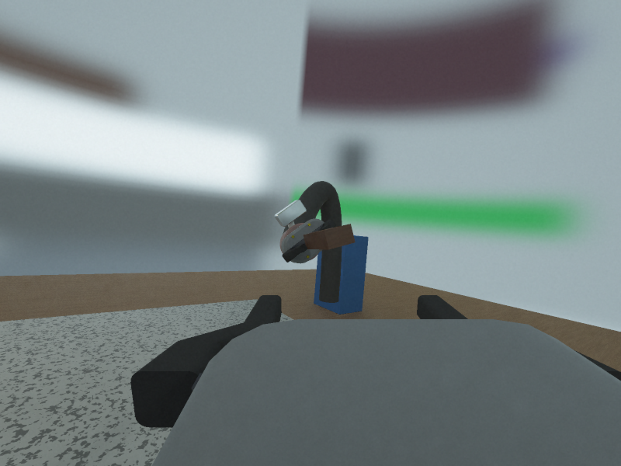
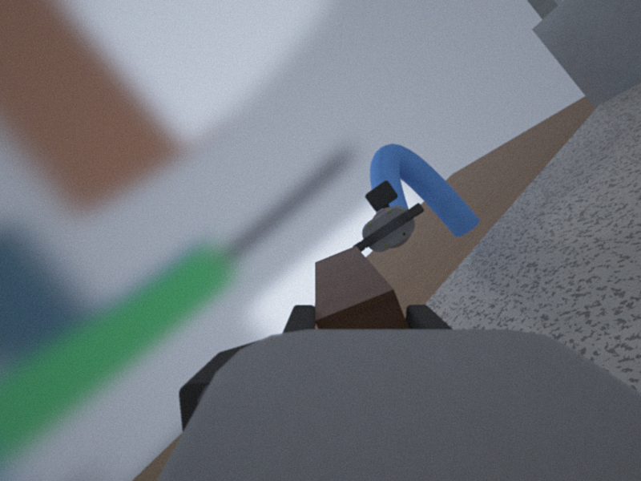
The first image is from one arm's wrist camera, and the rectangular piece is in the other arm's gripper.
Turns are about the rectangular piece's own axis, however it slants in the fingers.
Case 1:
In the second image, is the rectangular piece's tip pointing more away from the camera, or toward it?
Away
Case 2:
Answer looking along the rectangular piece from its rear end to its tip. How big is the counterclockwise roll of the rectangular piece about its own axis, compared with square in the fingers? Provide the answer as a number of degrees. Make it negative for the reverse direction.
22
